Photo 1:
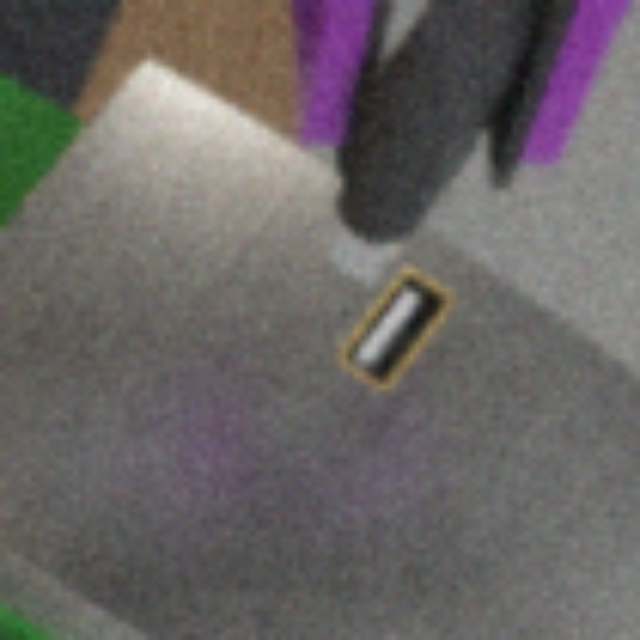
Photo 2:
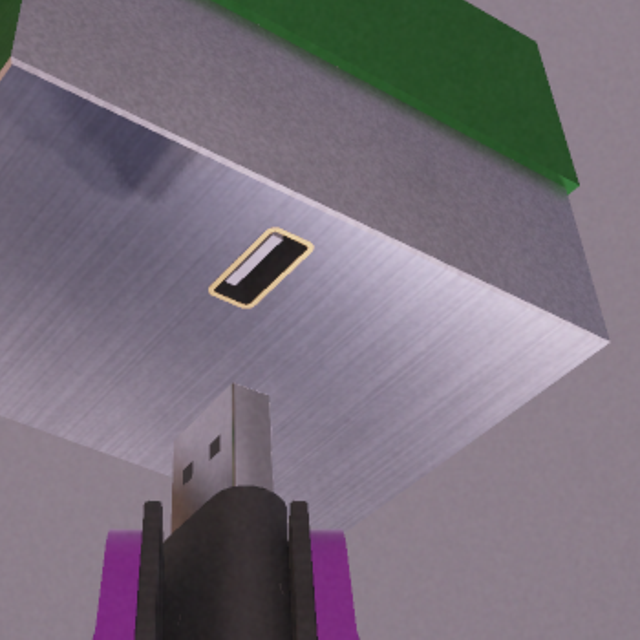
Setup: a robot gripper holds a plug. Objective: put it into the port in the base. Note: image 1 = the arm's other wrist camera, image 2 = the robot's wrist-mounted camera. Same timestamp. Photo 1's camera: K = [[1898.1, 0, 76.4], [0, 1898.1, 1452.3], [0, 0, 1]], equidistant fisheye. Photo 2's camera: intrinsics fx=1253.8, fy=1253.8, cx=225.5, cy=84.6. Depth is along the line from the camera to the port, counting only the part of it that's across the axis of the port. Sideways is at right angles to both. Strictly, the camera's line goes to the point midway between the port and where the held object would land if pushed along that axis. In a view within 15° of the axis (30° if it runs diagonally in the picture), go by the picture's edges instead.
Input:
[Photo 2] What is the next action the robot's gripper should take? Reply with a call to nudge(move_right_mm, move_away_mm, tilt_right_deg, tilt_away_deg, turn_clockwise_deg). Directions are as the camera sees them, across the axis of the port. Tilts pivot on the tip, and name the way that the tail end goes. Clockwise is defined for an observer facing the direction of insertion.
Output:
nudge(4.5, 1.8, 0, 0, 3)
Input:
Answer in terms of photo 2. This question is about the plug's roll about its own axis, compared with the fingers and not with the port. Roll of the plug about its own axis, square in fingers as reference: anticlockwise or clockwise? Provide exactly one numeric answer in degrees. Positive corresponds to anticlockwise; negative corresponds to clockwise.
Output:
-31
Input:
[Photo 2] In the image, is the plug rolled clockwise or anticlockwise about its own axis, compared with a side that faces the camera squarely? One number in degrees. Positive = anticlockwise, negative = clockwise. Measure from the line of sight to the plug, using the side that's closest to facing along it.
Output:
-31
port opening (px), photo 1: (396, 328)
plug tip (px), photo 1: (383, 227)
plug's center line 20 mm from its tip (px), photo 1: (421, 132)
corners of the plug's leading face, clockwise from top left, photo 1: (395, 170), (437, 195), (372, 287), (328, 261)
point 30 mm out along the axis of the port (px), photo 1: (451, 209)
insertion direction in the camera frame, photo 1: [0.00, -0.21, 0.98]
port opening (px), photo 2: (260, 269)
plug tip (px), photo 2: (220, 417)
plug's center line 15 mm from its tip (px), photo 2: (221, 556)
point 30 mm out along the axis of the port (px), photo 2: (267, 505)
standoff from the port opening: 21.2 mm
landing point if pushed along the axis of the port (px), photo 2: (220, 259)
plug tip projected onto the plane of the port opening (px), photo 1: (351, 310)
